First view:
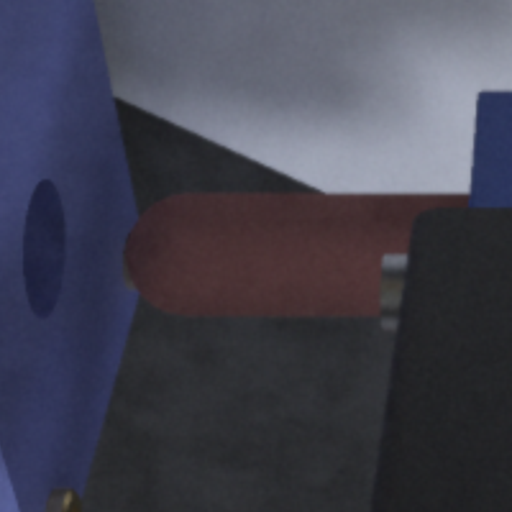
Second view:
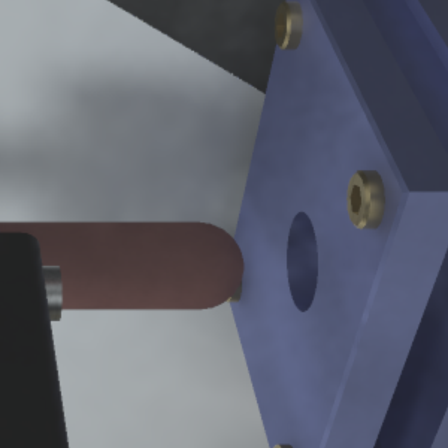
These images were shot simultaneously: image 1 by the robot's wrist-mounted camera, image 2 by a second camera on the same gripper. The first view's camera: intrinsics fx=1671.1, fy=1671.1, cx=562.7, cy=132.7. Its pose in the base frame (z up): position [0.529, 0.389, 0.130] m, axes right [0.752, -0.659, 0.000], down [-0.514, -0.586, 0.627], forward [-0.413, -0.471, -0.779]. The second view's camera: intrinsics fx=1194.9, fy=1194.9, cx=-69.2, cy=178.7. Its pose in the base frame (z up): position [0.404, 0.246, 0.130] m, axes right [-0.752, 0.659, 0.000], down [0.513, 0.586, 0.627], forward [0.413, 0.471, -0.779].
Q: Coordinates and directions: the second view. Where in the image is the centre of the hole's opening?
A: (301, 261)

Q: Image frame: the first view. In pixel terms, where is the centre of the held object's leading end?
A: (128, 254)

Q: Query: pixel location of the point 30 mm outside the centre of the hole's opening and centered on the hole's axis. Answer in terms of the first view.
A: (403, 250)

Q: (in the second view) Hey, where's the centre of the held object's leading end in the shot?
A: (241, 265)

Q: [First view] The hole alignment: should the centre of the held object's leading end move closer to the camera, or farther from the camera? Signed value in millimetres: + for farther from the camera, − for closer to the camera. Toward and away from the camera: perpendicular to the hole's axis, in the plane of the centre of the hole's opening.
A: 0.5

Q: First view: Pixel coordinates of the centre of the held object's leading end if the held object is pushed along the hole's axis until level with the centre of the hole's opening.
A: (42, 253)

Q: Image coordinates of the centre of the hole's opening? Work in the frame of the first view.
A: (45, 248)

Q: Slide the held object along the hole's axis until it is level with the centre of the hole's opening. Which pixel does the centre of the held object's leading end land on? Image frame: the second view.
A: (303, 266)

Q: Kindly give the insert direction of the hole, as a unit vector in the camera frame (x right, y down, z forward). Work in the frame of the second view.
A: [1.00, 0.00, 0.00]

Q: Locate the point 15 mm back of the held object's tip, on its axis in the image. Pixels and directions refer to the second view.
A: (113, 265)

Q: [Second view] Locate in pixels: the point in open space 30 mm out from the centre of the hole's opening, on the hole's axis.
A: (45, 260)
